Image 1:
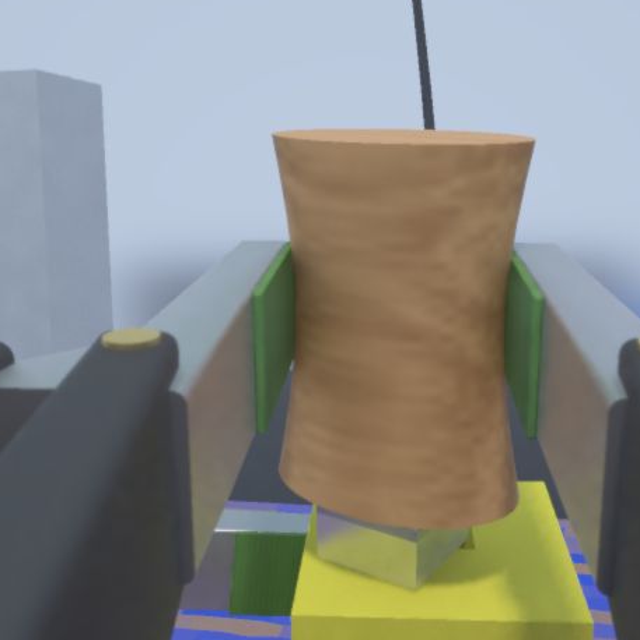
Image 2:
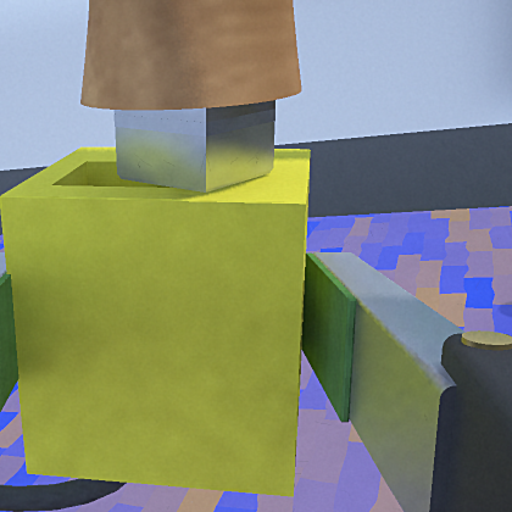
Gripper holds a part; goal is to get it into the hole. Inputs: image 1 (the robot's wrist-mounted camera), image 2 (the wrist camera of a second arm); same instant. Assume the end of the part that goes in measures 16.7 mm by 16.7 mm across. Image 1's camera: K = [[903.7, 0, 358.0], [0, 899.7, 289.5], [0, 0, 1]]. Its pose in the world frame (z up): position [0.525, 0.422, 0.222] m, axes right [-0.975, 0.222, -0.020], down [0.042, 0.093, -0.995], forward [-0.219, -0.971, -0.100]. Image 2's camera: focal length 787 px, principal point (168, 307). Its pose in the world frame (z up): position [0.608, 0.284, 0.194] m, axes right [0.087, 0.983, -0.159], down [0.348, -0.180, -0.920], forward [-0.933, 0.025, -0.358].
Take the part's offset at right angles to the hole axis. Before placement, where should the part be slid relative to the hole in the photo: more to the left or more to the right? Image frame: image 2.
It should be slid more to the left.

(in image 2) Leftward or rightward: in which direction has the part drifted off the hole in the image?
Rightward

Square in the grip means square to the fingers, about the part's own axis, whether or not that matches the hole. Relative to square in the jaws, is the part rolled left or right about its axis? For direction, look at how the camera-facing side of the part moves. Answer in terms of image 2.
Left

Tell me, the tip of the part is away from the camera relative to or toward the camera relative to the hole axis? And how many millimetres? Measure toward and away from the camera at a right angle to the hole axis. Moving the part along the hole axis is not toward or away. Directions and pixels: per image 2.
Toward, 5 mm

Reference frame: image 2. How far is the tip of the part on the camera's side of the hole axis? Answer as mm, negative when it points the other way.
+5

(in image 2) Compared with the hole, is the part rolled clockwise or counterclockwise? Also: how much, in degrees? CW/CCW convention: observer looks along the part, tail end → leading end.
Clockwise, 30°
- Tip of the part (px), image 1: (393, 550)
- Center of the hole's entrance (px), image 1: (411, 518)
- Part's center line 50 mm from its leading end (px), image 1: (397, 226)
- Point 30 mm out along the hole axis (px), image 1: (414, 343)
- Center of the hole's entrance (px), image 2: (128, 173)
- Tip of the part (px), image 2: (195, 176)
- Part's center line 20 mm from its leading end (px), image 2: (194, 35)
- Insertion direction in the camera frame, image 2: [0.02, 0.93, 0.36]
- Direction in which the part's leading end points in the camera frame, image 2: [0.02, 0.93, 0.36]
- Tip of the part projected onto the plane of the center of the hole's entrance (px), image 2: (196, 178)
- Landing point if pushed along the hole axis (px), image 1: (393, 552)
